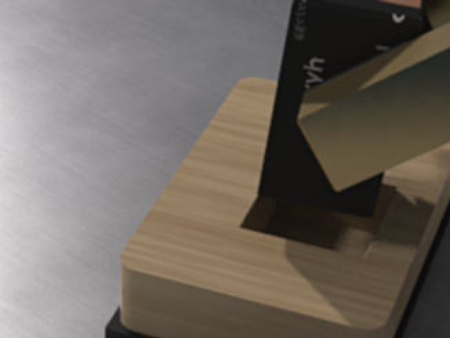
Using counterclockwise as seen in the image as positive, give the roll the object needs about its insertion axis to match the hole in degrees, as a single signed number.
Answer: -10

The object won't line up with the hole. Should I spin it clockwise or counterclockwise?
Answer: Spin it 10° clockwise.

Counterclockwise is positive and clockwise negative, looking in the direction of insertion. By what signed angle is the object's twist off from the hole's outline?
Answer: +10°

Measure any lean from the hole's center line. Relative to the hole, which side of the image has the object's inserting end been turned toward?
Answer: Left

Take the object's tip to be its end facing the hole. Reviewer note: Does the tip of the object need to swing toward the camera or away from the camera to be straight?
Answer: The tip needs to swing 5° away from the camera.

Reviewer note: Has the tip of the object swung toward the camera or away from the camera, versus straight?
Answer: The tip has swung 5° toward the camera.

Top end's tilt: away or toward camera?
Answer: away

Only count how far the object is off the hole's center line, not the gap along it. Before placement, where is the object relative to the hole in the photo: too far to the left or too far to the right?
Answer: It's too far to the left.

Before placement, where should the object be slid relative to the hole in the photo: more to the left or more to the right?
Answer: It should be slid more to the right.

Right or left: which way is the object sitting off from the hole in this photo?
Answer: left

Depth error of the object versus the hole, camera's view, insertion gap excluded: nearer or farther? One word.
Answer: farther
